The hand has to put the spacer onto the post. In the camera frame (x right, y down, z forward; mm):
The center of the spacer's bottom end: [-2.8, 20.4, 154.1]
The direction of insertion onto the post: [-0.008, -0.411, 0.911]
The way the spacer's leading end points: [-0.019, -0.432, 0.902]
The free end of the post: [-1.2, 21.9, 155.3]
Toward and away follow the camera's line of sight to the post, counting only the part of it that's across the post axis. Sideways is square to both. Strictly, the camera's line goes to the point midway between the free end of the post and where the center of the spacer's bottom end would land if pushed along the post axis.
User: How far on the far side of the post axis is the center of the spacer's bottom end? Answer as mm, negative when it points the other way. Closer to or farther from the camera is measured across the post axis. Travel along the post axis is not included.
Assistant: -1.9

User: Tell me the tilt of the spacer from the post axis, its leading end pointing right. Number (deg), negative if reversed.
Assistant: -1

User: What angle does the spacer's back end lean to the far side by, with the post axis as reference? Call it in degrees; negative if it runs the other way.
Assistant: 1
